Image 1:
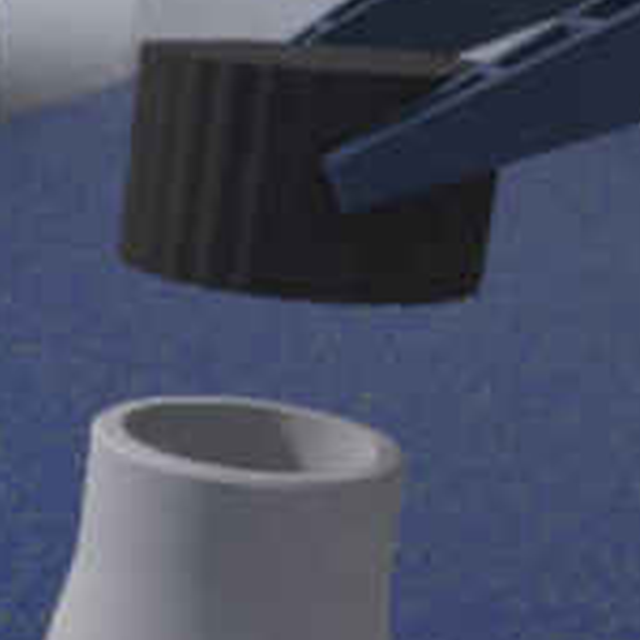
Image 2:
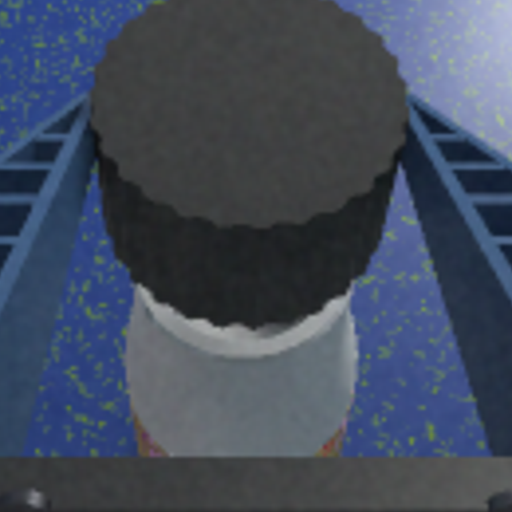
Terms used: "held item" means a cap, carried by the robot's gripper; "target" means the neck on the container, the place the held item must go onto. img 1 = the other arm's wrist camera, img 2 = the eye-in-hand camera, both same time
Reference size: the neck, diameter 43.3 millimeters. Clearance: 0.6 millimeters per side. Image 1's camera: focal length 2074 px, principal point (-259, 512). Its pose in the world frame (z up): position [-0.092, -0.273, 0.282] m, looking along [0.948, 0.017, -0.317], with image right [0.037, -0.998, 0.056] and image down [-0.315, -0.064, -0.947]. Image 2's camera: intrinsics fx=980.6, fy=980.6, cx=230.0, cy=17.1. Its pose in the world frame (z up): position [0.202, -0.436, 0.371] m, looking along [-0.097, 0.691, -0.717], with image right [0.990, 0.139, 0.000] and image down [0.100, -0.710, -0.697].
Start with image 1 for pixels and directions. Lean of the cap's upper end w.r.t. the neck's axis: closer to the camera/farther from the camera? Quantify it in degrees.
Farther, 1.1°
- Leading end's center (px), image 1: (295, 269)
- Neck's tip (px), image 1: (248, 435)
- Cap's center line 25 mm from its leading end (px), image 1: (320, 84)
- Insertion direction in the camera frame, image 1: [-0.06, 0.95, 0.32]
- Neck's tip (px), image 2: (242, 253)
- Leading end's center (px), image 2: (243, 198)
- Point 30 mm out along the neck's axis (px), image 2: (244, 160)
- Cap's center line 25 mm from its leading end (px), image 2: (248, 106)
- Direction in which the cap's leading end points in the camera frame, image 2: [-0.02, 0.70, 0.72]
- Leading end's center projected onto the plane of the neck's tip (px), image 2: (242, 269)
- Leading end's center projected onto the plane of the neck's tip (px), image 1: (272, 436)
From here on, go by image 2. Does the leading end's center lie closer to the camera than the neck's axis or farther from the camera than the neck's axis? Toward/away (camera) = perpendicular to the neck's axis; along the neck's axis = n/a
Closer
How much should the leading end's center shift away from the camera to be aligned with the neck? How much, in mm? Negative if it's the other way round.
3
